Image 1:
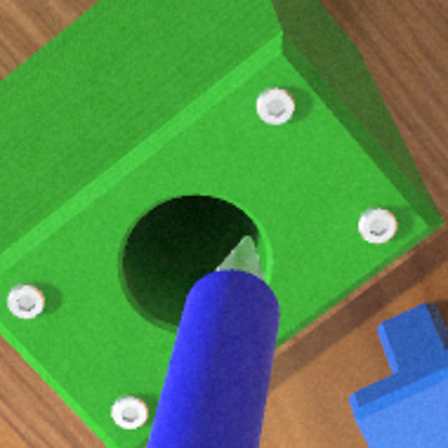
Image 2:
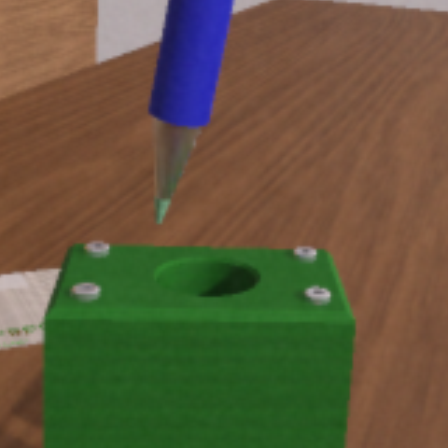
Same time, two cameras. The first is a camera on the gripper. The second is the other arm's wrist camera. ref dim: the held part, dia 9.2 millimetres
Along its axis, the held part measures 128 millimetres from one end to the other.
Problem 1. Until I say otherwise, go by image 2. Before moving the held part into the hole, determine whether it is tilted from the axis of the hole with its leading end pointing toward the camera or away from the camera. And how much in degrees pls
Away, 6 degrees
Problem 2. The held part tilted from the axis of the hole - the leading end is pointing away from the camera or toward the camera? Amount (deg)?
Away, 6 degrees
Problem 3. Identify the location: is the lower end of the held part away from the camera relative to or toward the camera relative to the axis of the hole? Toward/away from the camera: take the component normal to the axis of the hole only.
Toward
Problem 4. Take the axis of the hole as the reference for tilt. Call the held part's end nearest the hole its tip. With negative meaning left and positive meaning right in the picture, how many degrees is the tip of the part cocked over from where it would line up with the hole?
-9°
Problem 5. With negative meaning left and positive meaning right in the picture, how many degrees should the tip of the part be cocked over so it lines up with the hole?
9°
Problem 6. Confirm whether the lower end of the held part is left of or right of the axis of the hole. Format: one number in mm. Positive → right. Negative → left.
-8.1
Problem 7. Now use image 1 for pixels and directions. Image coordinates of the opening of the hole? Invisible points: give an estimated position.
(195, 264)
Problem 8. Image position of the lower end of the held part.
(248, 239)
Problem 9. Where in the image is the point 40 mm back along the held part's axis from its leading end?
(209, 420)
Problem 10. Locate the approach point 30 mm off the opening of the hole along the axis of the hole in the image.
(216, 385)
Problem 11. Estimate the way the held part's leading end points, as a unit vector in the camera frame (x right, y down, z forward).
[0.18, -0.37, 0.91]
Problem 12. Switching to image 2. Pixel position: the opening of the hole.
(207, 275)
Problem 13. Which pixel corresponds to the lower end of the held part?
(158, 222)
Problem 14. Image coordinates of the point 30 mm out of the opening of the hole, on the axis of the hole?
(215, 94)
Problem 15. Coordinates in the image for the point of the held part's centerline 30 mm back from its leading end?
(193, 39)
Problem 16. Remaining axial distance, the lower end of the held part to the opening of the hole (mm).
9.6 mm
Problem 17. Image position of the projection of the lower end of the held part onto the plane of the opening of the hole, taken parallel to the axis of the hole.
(156, 279)
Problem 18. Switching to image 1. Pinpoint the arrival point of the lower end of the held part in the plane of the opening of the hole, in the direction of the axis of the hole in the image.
(239, 206)
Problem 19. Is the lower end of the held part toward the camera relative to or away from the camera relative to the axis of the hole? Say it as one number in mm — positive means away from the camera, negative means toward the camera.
-5.7
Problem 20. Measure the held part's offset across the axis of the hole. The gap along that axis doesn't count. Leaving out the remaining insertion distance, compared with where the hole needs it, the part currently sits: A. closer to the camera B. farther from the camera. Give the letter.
A
